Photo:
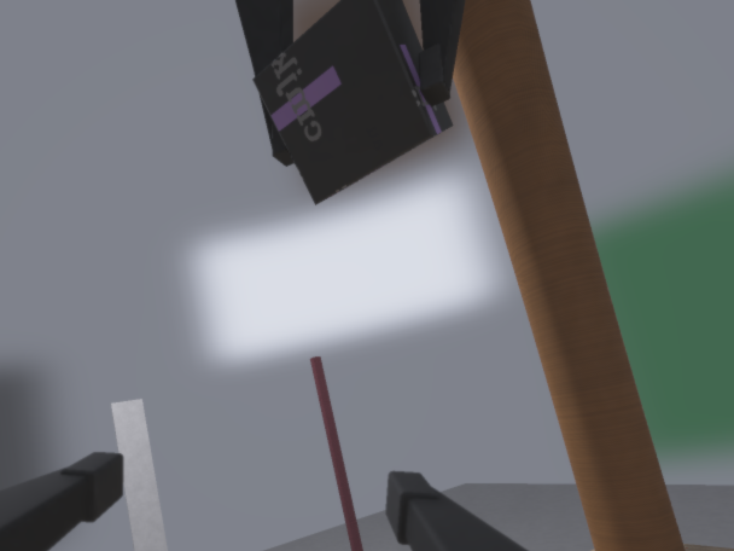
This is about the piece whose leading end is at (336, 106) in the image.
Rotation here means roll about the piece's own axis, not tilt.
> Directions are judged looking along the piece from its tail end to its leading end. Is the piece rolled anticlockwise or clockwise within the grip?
Clockwise

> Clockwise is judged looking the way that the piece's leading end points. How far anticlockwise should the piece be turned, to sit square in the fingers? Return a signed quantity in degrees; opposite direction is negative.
10.0

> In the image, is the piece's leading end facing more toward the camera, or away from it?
Toward
